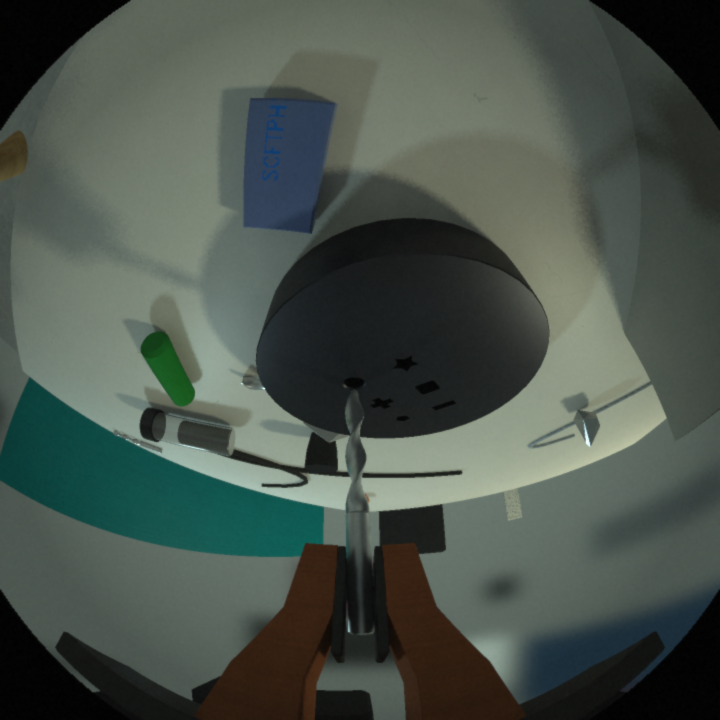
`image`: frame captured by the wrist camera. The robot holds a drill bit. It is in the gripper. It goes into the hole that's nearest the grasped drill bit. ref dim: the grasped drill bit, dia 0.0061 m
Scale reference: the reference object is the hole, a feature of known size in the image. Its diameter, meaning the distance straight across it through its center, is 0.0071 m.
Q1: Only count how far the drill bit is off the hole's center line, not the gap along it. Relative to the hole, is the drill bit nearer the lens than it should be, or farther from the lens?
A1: Farther
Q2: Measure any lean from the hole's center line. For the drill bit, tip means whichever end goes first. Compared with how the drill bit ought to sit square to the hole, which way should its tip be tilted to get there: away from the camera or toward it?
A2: Toward it
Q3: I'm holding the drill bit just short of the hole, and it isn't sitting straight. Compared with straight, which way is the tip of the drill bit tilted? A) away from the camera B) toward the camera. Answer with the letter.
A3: A
